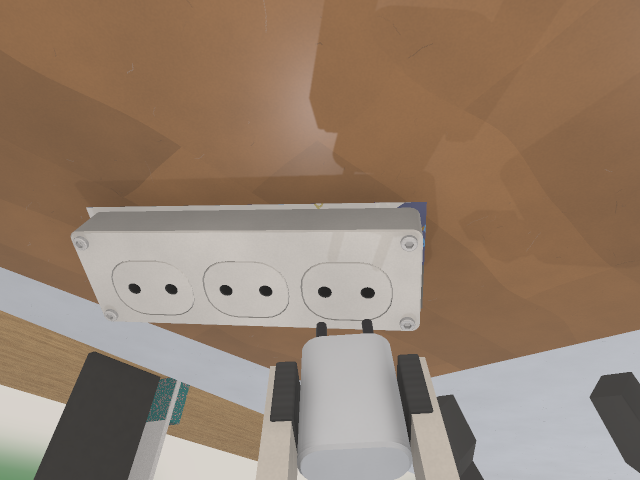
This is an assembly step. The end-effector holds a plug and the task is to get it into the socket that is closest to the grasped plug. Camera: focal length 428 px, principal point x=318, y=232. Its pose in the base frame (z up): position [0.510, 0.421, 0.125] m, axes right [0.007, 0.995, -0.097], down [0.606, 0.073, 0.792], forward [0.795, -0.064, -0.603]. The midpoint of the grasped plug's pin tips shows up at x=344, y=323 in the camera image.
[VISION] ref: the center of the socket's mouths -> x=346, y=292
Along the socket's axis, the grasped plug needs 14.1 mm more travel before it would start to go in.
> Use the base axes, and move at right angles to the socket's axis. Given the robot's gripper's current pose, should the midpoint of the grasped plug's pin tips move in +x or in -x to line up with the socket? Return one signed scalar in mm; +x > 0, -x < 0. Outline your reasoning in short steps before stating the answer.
Move right ≈ -0.9 mm, along [0.02, 1.00, 0.06]
Move away from the camera ≈ -5.2 mm, along [0.93, -0.04, 0.37]
x: -0.9 × 0.02 + -5.2 × 0.93 = -4.9 mm
Answer: -4.9
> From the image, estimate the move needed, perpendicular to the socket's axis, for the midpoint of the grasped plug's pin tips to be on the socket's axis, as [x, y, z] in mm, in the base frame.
[-4.8, -0.7, -2.0]
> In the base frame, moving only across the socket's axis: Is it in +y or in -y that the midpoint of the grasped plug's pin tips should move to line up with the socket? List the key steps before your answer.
Move right ≈ -0.9 mm, along [0.02, 1.00, 0.06]
Move away from the camera ≈ -5.2 mm, along [0.93, -0.04, 0.37]
y: -0.9 × 1.0 + -5.2 × -0.04 = -0.7 mm
Answer: -y
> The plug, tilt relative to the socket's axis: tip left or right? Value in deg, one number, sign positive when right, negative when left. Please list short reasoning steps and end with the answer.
Tip at x=344, y=323
50 mm back along its center line: x=352, y=430
If it were straight, that would be at x=330, y=430
The difference has a component of 21.7 px right
At about 3.16 px/mm, that's 21.7 / 3.16 = 6.9 mm
Its back end leans asin(6.9 / 50) = 8° that way, so its tip points left
Answer: -8
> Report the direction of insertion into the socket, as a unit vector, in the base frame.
[0.38, 0.05, -0.93]
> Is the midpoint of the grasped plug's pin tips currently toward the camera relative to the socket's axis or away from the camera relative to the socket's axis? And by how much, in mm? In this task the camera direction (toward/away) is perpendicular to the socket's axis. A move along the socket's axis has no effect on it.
away, 5.2 mm
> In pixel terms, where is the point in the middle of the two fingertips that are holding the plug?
x=348, y=378
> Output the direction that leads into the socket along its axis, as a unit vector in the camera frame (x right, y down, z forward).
[0.14, -0.50, 0.85]
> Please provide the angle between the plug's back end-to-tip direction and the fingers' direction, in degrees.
0°
